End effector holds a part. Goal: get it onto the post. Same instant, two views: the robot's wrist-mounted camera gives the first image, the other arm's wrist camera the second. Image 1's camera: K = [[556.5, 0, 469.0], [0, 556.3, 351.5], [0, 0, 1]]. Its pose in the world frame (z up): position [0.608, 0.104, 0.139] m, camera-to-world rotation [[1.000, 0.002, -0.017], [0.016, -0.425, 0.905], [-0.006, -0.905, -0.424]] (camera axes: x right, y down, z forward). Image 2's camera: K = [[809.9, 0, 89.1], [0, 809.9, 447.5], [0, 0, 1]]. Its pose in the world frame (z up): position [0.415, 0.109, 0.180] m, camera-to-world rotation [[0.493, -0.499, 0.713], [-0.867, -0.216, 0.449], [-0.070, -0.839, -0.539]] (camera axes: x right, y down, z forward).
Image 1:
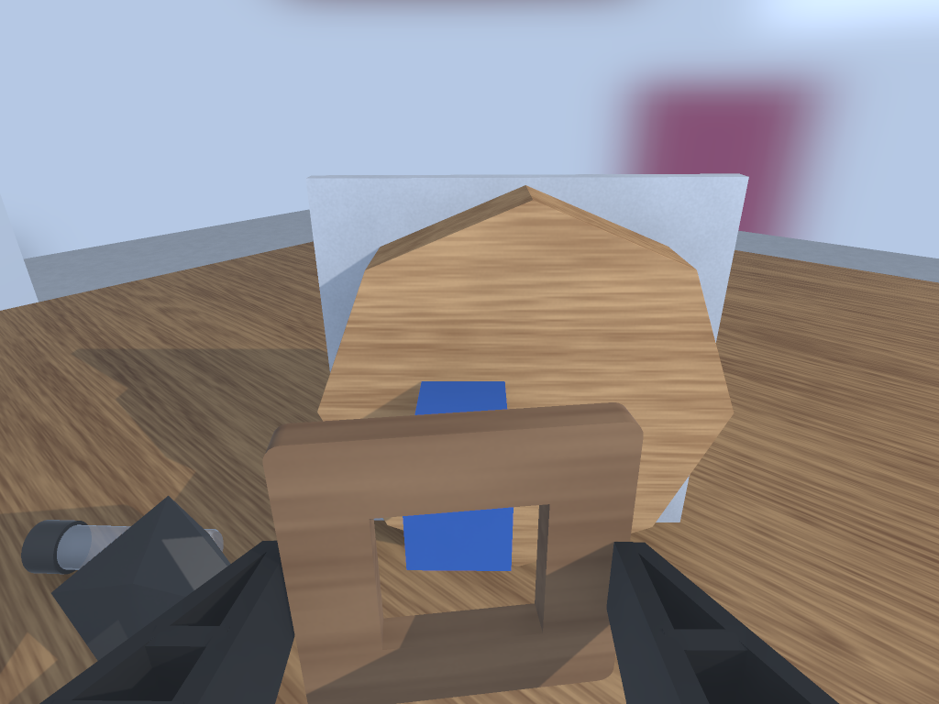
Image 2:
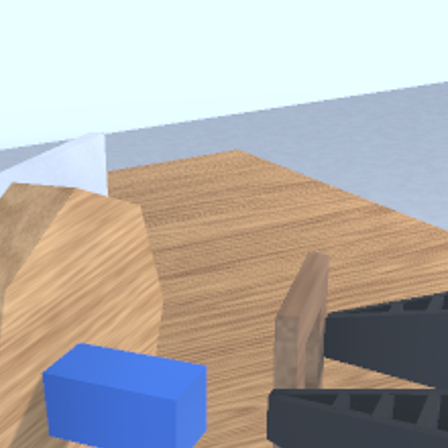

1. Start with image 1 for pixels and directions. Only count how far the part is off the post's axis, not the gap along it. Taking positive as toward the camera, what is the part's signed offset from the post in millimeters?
+21.9 mm

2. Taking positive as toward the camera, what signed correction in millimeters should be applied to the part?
-21.9 mm

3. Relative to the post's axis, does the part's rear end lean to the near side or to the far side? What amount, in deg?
Near side, 2.5°

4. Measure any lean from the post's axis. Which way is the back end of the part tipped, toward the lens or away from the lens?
Toward the lens

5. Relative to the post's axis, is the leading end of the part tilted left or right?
Left

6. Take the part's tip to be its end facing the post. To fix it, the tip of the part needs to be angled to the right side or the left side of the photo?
It needs to be angled to the right side.

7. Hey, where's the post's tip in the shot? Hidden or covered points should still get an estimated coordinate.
(458, 530)

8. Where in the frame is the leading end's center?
(458, 551)

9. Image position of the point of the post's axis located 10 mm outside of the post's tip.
(456, 568)

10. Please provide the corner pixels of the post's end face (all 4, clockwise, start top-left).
(400, 486), (514, 487), (511, 571), (406, 570)

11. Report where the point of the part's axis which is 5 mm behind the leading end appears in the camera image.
(462, 578)

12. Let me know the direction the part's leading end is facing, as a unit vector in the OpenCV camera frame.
[-0.11, -0.39, 0.92]

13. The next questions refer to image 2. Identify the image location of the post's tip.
(192, 416)

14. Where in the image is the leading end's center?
(290, 363)

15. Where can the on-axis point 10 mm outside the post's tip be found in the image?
(224, 423)

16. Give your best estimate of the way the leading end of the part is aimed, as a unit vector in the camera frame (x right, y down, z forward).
[-0.92, -0.12, 0.37]

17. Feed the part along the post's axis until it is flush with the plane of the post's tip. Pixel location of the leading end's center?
(193, 346)

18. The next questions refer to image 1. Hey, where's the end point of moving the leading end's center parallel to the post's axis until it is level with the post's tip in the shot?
(463, 441)
